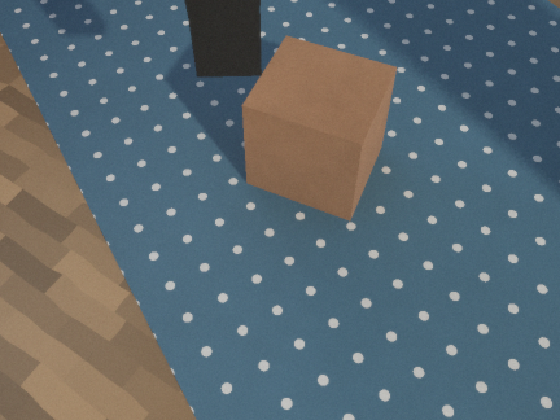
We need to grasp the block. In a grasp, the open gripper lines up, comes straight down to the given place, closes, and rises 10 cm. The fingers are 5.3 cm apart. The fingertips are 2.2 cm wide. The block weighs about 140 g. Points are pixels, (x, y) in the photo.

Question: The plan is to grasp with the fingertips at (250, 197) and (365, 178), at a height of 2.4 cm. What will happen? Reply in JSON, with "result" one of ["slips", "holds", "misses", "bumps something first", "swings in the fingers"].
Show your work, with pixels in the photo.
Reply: Way in: a finger hits the block at (366, 111).
Answer: {"result": "bumps something first"}
